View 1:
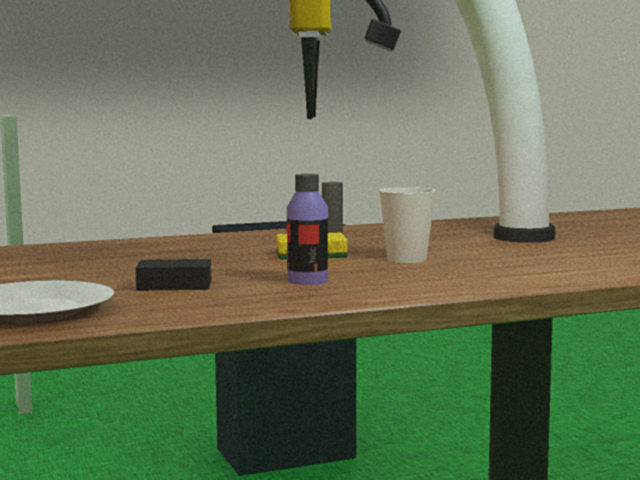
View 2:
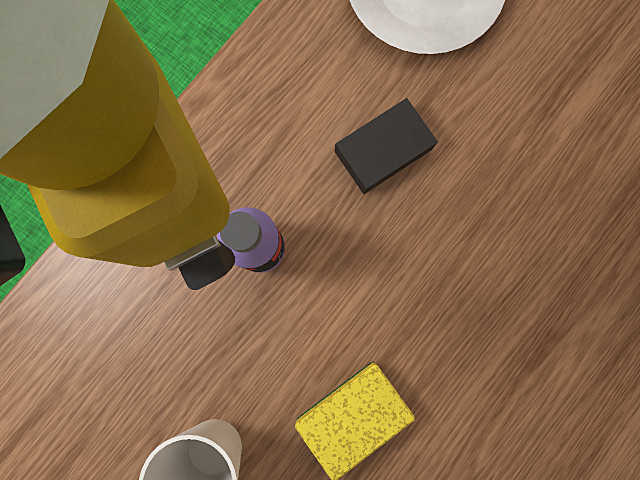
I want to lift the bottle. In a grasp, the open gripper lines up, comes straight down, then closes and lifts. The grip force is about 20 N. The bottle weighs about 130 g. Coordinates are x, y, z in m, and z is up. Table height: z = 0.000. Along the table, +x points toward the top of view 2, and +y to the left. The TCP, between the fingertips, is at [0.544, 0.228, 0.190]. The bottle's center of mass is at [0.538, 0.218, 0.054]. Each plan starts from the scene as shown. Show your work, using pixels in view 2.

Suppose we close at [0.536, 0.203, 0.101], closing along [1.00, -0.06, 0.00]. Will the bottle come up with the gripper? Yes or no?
Open fingertips: [261, 276] and [267, 198]
Their height above the table: 0.101 m
Way in: clear.
The fingers overlap it by 0.025 m from their tips.
They meet a corner or a slope.
That's too steep for friction to hold.
Answer: No

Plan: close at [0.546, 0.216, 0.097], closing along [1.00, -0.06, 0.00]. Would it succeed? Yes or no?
Open fingertips: [245, 263] and [251, 186]
Their height above the table: 0.097 m
Way in: clear.
The fingers overlap it by 0.028 m from their tips.
Width at the pads: 0.038 m
Once gripped, the pads press on it about 30° from head-on.
Weight: about 130 g
Center of mass: [253, 241], 0.002 m horizontally from the middle of where it's gripped
The pads can hold that.
Answer: Yes

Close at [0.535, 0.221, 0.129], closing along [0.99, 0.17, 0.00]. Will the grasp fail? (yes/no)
Open fingertips: [228, 193] and [240, 276]
Their height above the table: 0.129 m
Way in: clear.
Between the pads: nothing. They close 0.004 m short of it.
Answer: yes

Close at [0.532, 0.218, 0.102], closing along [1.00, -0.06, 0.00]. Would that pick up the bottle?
Open fingertips: [240, 281] and [246, 203]
Their height above the table: 0.102 m
Way in: clear.
The fingers overlap it by 0.023 m from their tips.
Width at the pads: 0.032 m
Once gripped, the pads press on it about 15° from head-on.
Weight: about 130 g
Center of mass: [253, 241], 0.001 m horizontally from the middle of where it's gripped
The pads can hold that.
Answer: Yes
